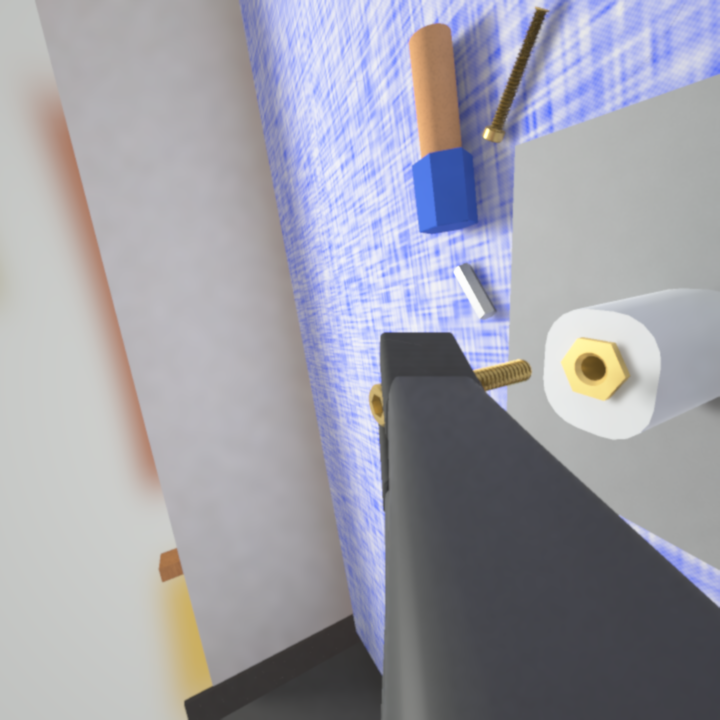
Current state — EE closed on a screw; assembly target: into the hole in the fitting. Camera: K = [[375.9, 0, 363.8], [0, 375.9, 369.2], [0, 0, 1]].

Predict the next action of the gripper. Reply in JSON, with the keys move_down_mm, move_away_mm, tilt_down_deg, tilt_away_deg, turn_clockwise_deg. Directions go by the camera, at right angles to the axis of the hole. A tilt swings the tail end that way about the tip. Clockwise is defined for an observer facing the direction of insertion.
{"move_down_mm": 4.9, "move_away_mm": -5.7, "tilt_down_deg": 2, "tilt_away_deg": 2, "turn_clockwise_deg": 0}

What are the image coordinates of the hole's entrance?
(590, 369)

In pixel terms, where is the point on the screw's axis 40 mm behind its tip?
(391, 402)

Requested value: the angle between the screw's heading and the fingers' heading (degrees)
63 degrees

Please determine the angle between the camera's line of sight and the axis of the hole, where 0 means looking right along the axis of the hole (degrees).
36 degrees

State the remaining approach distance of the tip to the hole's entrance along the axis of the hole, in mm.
16 mm

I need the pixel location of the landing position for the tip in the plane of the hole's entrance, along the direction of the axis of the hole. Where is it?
(565, 357)

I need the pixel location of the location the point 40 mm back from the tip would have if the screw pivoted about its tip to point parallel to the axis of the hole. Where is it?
(391, 408)
